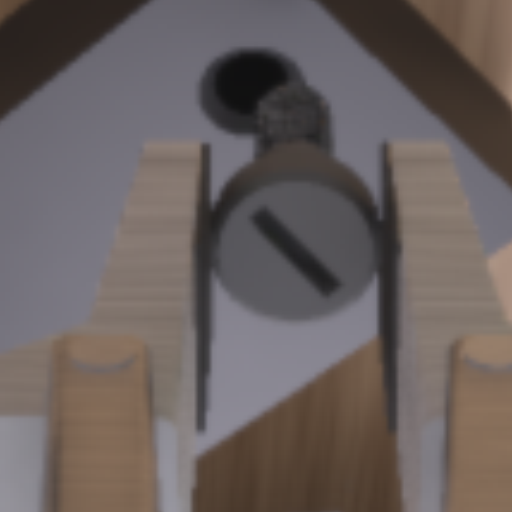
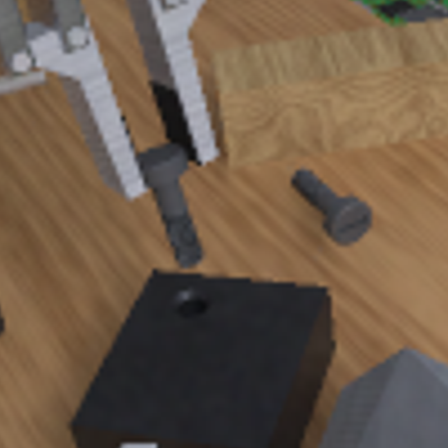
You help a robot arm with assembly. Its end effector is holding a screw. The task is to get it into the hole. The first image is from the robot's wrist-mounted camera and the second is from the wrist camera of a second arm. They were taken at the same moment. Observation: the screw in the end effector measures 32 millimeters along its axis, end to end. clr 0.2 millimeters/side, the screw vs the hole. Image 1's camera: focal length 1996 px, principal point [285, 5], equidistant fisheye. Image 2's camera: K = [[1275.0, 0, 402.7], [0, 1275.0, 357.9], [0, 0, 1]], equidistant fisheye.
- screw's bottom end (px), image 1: [294, 117]
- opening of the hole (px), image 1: [252, 92]
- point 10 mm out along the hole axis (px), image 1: [255, 146]
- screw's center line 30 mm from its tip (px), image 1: [295, 241]
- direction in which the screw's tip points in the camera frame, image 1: [0.00, -0.31, 0.95]
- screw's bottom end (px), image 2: [191, 261]
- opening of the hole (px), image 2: [190, 303]
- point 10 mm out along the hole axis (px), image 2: [185, 274]
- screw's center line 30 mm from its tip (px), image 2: [158, 163]
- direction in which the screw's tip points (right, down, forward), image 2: [0.21, 0.81, 0.54]
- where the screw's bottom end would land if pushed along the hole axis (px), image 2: [196, 290]
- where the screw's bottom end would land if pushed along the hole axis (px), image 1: [289, 63]

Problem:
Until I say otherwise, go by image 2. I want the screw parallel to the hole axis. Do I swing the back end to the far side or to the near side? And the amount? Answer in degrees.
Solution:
near side, 11°

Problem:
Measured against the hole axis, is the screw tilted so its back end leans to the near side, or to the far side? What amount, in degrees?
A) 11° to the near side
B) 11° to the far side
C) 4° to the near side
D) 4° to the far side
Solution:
B

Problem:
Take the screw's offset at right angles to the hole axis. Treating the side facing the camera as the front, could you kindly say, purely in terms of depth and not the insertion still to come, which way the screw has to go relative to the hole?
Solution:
Toward the front

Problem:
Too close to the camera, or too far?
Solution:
Too far.

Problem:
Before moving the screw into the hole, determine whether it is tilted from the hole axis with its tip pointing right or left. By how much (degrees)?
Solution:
right, 8°

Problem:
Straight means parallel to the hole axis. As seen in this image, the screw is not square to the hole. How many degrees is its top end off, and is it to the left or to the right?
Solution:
8 degrees, to the left
